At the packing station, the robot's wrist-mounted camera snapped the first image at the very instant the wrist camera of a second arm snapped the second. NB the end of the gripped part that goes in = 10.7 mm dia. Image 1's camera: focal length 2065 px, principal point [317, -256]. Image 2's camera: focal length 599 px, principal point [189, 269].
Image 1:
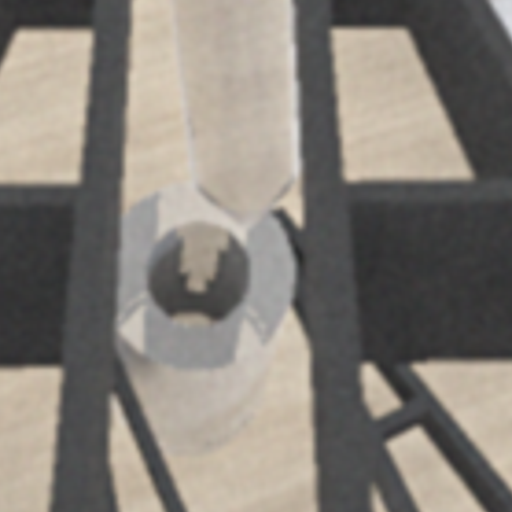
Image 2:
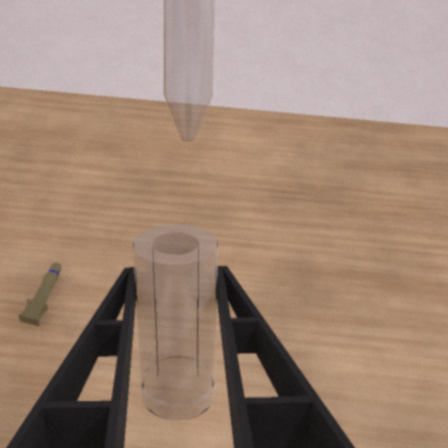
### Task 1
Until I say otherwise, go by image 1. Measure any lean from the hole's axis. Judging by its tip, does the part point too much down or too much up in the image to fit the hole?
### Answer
down
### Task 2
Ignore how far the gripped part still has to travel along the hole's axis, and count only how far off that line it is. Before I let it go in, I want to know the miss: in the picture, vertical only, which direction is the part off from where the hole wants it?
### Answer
Down
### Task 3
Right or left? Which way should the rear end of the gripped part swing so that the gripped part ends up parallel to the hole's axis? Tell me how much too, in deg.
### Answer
6° right
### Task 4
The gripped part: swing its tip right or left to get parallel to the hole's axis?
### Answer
left
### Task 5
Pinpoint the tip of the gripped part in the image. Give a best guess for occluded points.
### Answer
[248, 215]
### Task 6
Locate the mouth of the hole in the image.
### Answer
[198, 273]
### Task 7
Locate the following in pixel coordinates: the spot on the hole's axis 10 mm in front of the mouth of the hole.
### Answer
[201, 248]
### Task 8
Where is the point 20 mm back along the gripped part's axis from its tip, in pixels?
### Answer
[239, 100]
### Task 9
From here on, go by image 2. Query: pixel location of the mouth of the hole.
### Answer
[175, 243]
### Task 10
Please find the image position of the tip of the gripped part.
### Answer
[187, 140]
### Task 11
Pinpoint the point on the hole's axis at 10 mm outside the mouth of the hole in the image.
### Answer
[174, 206]
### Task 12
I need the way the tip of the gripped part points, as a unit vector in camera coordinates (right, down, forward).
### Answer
[-0.01, 0.97, 0.26]
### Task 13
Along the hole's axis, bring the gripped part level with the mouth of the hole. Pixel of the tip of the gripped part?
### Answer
[188, 248]
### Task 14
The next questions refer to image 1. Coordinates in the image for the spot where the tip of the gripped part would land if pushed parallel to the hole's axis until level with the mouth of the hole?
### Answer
[235, 286]
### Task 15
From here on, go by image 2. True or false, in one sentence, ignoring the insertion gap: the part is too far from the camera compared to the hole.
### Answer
False, it is not too far from the camera.
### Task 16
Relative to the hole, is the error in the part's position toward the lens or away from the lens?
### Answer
Toward the lens
